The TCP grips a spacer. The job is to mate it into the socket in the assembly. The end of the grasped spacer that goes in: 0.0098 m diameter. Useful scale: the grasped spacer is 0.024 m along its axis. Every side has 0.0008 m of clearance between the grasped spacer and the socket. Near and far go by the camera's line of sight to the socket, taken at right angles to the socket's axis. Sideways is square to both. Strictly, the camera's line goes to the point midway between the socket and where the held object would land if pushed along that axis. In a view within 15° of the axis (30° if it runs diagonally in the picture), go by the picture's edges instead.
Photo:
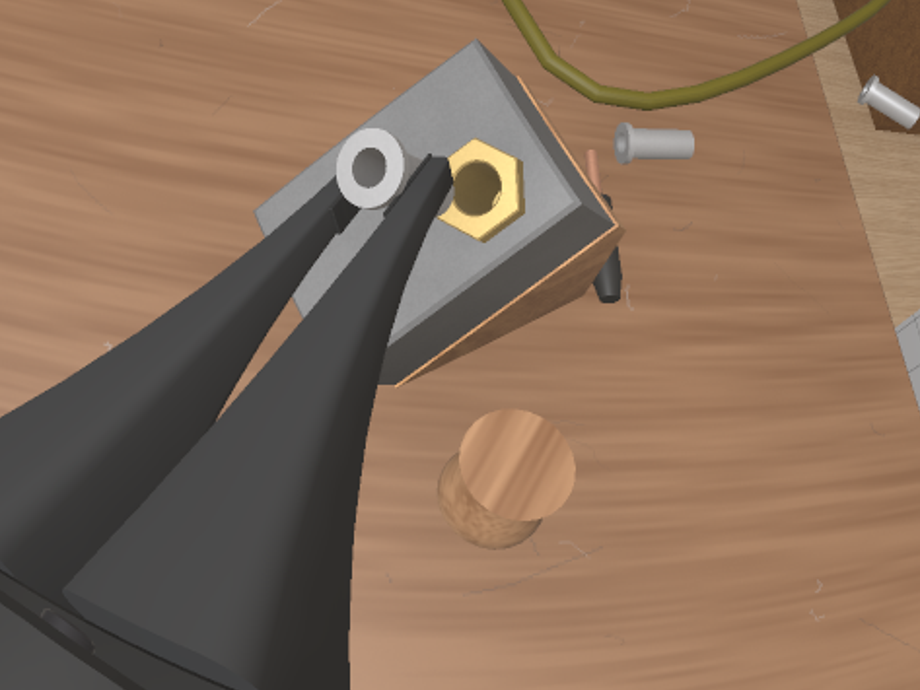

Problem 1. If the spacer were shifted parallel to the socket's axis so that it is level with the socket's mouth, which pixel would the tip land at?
[471, 211]

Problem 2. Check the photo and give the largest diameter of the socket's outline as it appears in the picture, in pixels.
53

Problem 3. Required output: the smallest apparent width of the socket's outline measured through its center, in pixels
48

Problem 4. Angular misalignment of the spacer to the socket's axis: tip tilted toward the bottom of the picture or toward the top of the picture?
Up

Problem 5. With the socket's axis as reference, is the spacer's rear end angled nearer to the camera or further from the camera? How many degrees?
1° nearer

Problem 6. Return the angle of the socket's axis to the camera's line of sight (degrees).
26

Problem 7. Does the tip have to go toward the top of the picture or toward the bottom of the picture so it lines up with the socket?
Up

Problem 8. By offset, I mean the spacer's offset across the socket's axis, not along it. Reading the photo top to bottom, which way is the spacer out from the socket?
Toward the bottom

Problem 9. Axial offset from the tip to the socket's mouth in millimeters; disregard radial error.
20 mm

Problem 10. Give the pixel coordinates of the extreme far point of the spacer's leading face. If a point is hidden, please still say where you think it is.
[411, 182]

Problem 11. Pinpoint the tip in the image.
[431, 192]

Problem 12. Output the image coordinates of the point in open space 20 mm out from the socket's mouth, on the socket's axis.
[435, 166]

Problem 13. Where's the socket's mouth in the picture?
[475, 188]
